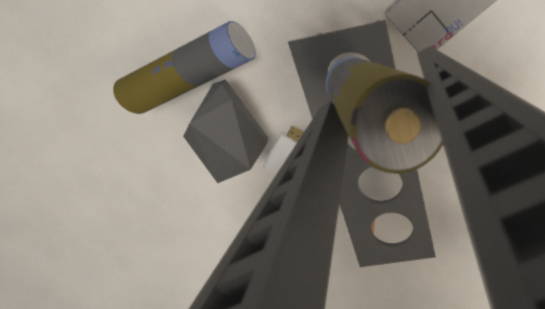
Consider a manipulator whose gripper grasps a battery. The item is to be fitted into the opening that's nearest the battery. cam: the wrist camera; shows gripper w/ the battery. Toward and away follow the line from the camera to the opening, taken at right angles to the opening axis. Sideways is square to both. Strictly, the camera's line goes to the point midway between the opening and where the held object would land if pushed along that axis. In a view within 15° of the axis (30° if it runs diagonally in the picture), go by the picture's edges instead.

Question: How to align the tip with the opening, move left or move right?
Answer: left
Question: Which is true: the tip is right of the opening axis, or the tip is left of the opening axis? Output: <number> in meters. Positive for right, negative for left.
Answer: 0.001
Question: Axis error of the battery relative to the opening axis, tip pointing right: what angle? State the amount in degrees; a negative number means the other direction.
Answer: -10.1
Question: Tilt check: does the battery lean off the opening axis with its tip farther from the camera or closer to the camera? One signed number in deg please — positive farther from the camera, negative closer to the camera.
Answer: 16.2
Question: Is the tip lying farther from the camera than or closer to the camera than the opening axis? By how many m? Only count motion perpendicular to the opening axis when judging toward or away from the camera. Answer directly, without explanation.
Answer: closer, 0.002 m
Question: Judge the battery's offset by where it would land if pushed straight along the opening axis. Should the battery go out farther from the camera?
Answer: Yes
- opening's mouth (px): (351, 77)
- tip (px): (352, 83)
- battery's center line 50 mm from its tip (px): (380, 106)
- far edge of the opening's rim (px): (342, 99)
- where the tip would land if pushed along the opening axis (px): (355, 75)
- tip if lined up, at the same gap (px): (348, 85)
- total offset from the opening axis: 0.002 m
